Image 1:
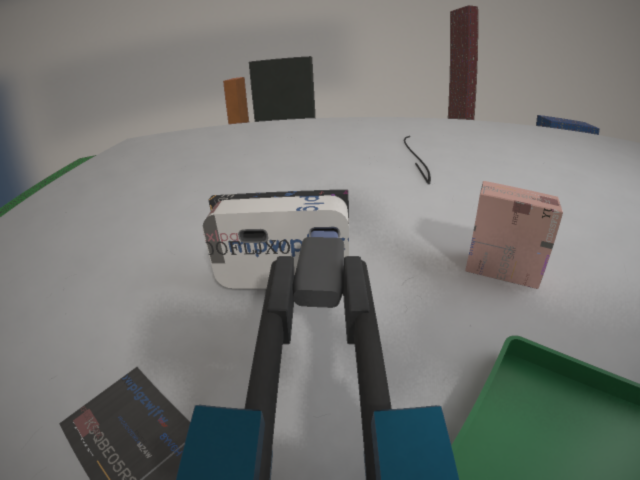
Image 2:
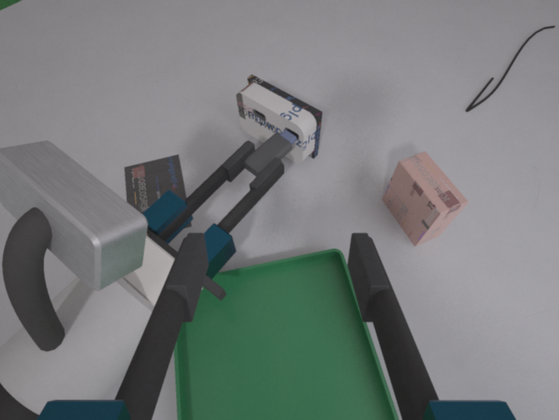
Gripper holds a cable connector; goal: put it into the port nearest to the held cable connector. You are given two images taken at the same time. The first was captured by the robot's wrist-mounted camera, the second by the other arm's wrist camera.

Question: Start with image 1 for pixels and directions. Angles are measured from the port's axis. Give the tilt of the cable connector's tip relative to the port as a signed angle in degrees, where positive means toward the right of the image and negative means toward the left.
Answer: +2°
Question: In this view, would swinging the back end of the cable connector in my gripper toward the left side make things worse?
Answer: Yes
